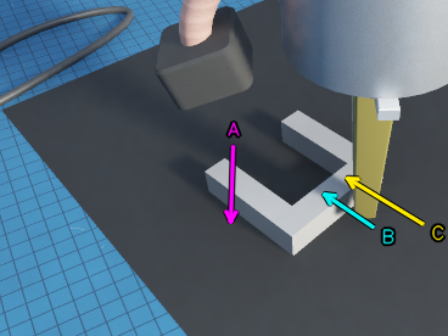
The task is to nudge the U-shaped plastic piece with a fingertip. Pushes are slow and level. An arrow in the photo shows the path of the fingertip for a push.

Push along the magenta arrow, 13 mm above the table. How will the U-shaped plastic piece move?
It slides, and turns counterclockwise by about 40° (seen from above).
